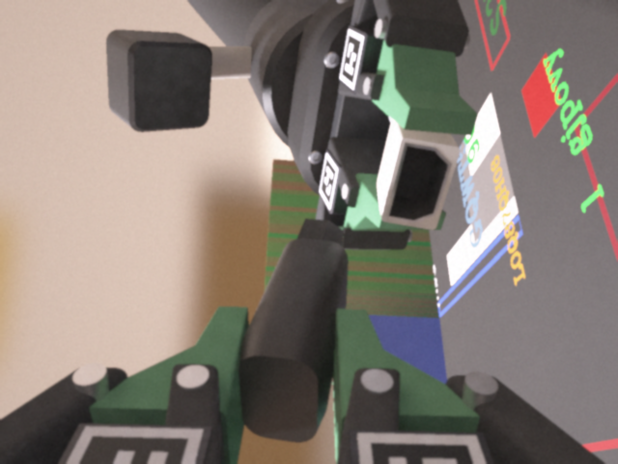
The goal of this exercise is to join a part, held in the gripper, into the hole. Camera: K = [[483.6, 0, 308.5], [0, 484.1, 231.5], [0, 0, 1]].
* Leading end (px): (324, 250)
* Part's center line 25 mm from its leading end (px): (307, 306)
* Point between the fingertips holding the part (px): (292, 347)
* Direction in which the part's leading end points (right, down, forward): [0.18, -0.45, 0.87]
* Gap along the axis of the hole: 1.3 mm
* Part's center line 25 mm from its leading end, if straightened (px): (319, 308)
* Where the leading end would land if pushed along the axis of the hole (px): (324, 248)
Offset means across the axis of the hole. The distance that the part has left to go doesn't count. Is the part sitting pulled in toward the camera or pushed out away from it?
Pushed out away from the camera, 15.2 mm.
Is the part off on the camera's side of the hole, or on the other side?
the other side
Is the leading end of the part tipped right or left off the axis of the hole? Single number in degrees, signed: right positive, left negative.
+6
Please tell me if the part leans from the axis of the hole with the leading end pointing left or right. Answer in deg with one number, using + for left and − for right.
-6
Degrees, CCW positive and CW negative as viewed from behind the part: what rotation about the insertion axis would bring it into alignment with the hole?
-9°
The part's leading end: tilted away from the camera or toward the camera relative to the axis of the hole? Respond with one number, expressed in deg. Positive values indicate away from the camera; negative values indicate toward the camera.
+1
